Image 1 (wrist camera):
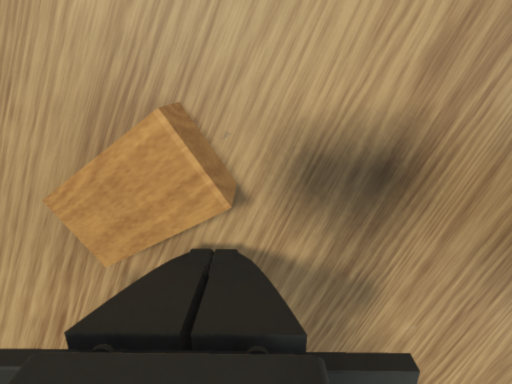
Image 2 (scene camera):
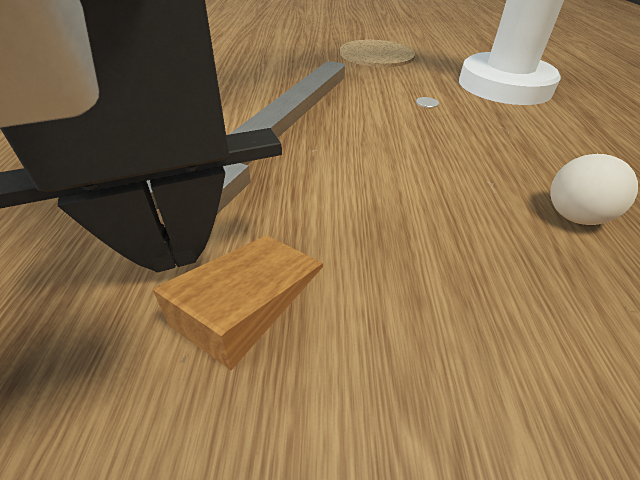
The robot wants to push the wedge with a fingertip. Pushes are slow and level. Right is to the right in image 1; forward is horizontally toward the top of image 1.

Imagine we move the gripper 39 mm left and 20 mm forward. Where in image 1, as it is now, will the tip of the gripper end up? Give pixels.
(108, 216)

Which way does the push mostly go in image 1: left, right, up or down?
left

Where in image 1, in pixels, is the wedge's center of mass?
(150, 185)

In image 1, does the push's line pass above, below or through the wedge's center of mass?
Below it

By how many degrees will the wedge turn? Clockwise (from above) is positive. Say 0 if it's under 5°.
34

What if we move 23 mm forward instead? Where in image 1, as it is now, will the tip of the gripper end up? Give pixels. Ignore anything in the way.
(211, 208)

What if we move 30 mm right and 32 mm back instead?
(288, 328)

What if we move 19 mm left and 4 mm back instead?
(166, 271)

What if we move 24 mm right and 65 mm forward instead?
(281, 91)
